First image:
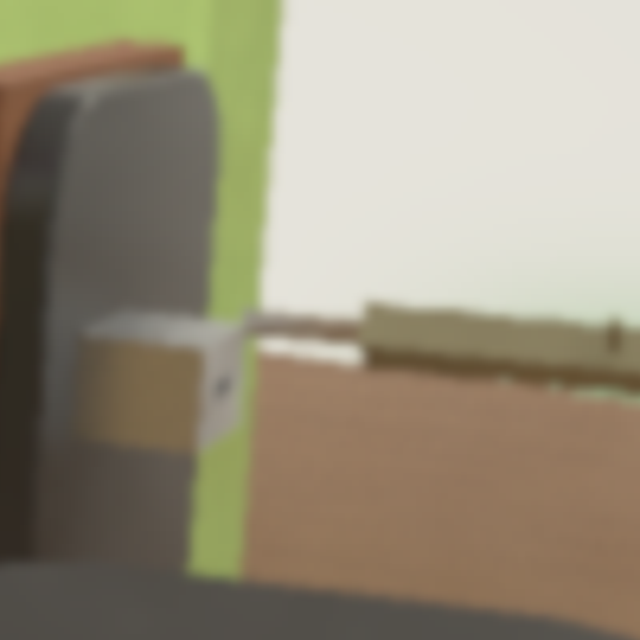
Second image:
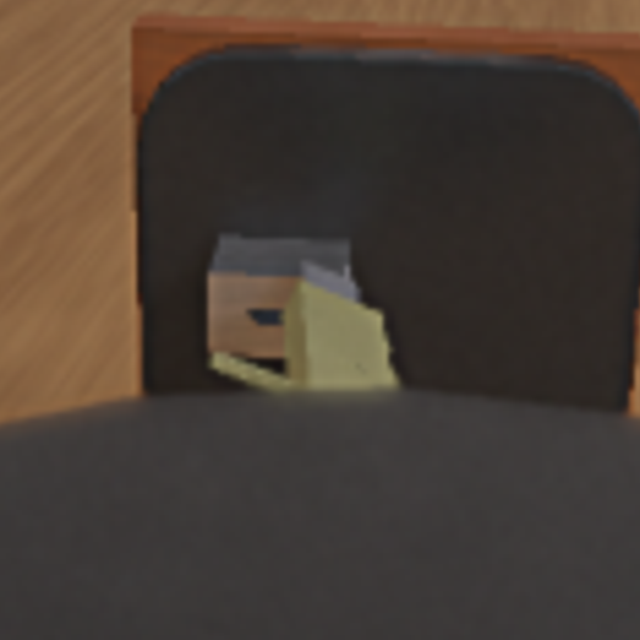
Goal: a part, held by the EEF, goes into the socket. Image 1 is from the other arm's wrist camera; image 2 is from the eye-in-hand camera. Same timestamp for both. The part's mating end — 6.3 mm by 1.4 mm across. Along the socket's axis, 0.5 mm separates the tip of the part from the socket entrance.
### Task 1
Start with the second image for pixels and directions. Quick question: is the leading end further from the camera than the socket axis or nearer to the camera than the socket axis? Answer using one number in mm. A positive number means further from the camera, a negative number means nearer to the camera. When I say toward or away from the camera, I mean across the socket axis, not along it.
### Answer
-6
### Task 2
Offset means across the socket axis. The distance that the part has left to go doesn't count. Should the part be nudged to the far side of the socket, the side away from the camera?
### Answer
Yes
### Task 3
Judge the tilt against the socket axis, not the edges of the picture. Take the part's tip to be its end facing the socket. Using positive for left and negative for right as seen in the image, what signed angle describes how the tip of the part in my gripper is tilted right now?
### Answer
6°
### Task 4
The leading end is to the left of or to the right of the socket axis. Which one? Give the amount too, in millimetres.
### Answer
5 mm right
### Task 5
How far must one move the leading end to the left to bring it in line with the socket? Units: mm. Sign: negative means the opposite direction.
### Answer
5
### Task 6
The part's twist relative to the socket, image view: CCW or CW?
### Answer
CW
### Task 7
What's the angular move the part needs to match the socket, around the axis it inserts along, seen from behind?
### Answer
24 degrees counterclockwise
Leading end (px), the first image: [246, 323]
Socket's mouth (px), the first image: [222, 387]
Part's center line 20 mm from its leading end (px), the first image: [459, 344]
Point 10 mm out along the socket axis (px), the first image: [327, 400]
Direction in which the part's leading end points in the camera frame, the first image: [-0.98, -0.11, 0.16]
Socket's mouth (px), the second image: [277, 317]
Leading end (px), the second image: [326, 276]
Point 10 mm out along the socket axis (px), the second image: [270, 353]
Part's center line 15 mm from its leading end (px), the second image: [334, 329]
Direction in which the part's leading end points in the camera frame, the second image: [-0.09, -0.42, 0.90]
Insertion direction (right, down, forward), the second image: [0.01, -0.42, 0.91]
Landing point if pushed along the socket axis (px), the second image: [327, 274]
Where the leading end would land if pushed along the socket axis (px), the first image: [241, 323]
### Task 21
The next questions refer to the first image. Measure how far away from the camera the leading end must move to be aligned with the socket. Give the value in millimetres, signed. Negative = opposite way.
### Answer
-4
